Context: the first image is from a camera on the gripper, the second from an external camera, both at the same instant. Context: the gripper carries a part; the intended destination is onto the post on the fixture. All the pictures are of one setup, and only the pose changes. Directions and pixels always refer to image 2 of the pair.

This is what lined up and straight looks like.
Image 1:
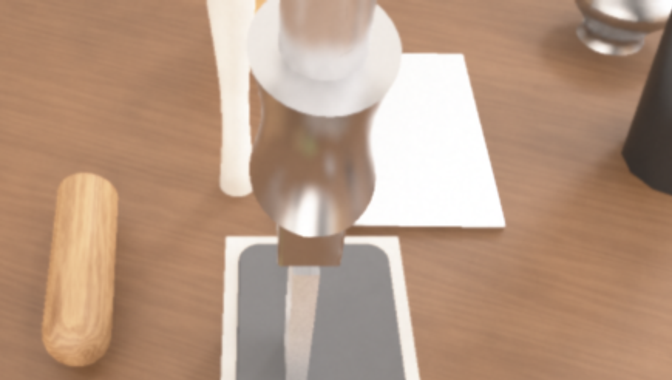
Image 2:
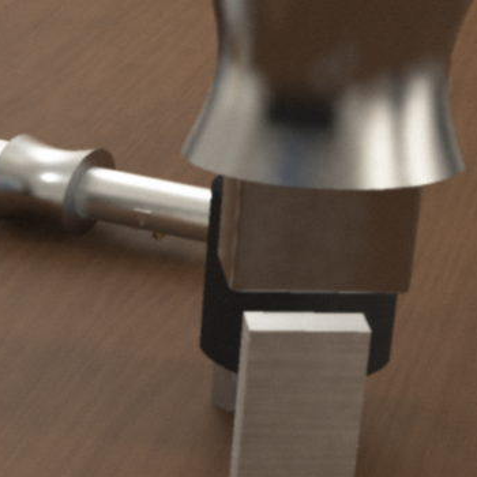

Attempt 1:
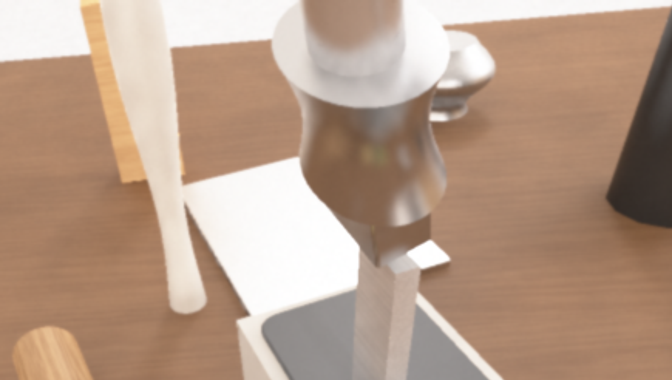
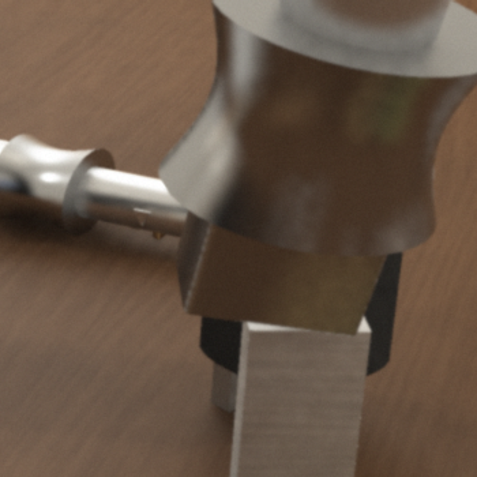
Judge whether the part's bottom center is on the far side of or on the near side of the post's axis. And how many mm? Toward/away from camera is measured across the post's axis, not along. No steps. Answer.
1 mm to the near side

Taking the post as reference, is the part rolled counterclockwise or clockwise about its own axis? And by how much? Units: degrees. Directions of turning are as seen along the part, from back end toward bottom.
1.7 deg counterclockwise

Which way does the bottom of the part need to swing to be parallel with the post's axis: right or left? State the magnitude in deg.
11.4 deg right

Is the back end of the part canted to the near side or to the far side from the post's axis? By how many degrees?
12.1 deg to the near side

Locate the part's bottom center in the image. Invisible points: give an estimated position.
(264, 295)

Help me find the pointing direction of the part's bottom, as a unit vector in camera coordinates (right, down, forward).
[-0.20, 0.75, 0.63]

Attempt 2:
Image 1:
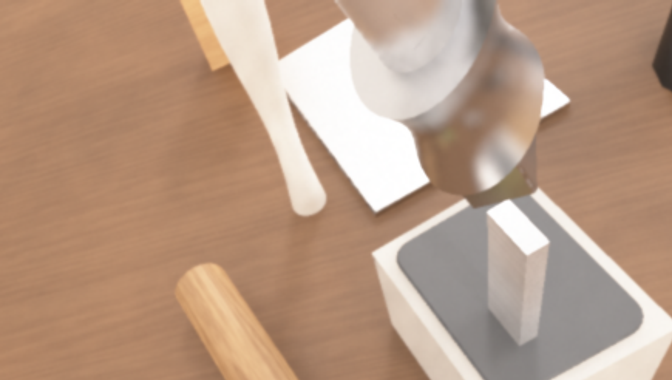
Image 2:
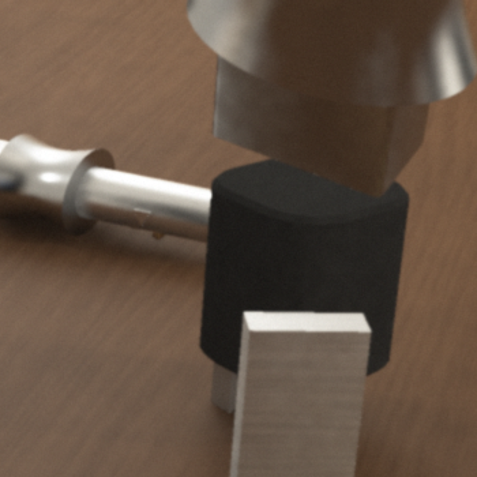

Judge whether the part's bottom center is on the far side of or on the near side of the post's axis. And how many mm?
3 mm to the near side

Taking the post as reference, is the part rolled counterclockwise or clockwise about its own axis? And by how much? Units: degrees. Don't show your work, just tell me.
34.3 deg clockwise

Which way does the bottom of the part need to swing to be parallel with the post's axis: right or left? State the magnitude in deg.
1.0 deg right

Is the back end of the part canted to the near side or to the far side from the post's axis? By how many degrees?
20.7 deg to the near side

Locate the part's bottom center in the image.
(317, 139)

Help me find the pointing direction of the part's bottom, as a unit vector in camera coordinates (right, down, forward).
[0.01, 0.68, 0.73]

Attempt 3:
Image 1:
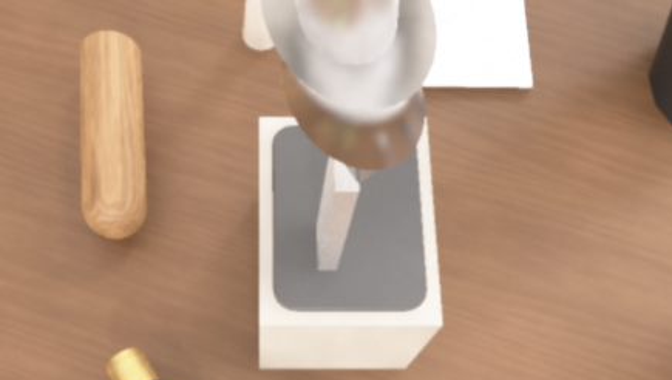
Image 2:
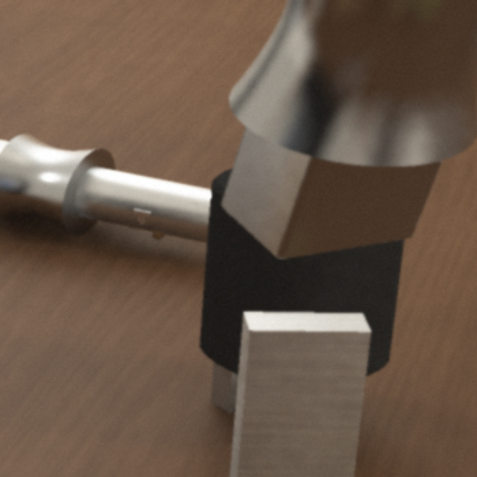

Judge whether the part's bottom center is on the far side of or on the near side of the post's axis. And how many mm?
0 mm

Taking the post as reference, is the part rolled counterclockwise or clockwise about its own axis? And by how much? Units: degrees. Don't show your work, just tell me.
31.1 deg counterclockwise

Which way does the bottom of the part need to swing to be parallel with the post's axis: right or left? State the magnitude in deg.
12.3 deg right

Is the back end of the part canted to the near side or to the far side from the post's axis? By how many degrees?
8.2 deg to the near side

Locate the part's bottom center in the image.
(317, 222)

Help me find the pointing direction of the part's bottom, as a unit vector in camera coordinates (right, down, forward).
[-0.22, 0.79, 0.58]

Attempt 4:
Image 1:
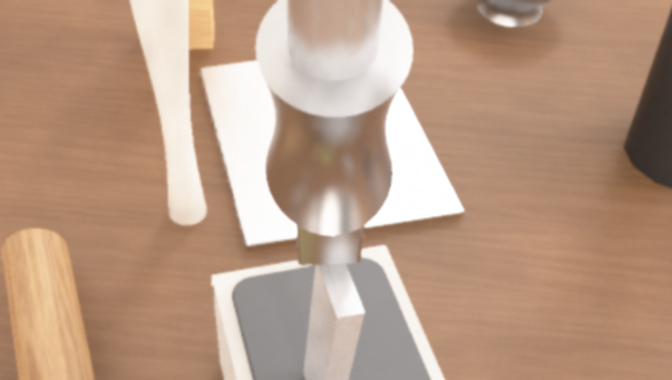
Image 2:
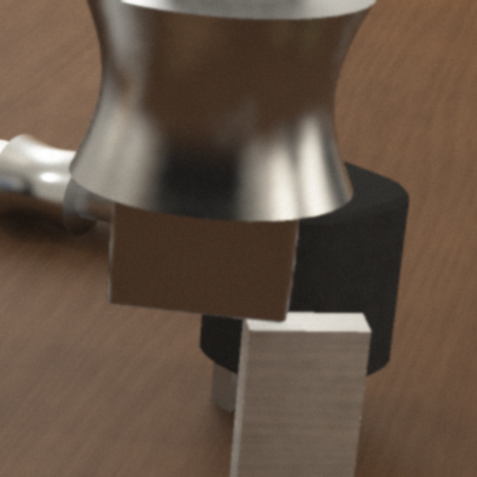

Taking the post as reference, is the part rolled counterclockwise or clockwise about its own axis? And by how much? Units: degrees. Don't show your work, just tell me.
12.8 deg clockwise

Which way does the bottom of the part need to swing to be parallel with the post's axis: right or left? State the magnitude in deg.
0.6 deg right

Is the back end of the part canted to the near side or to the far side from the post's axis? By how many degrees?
3.8 deg to the near side

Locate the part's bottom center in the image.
(200, 292)

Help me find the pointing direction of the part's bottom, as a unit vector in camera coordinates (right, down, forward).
[-0.03, 0.86, 0.50]

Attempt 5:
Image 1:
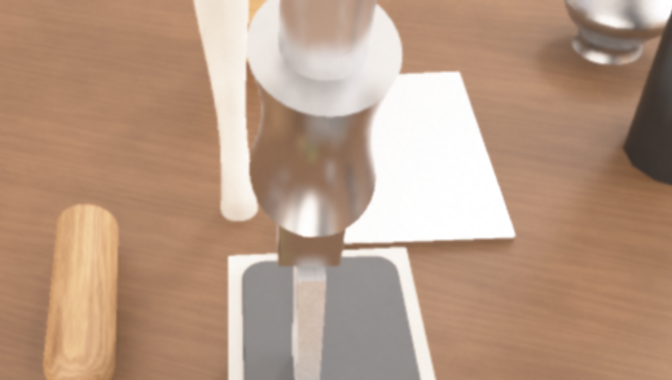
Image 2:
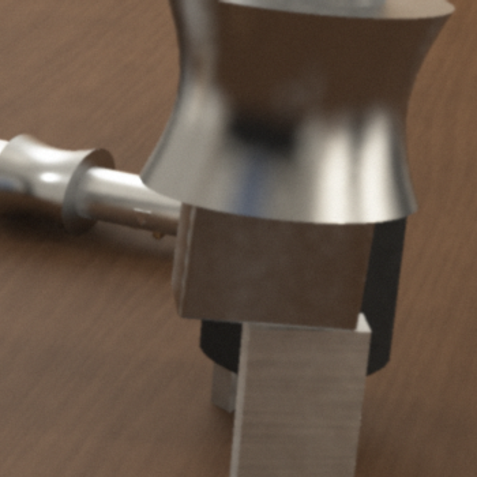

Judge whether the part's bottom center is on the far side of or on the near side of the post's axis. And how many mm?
1 mm to the near side

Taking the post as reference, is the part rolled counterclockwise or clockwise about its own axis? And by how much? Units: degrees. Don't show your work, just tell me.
1.7 deg clockwise

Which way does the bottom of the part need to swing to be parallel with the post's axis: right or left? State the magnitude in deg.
2.9 deg right

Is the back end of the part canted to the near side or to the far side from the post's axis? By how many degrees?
2.9 deg to the far side

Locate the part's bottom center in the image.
(262, 307)

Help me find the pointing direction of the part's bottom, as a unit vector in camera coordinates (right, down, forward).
[-0.09, 0.91, 0.40]
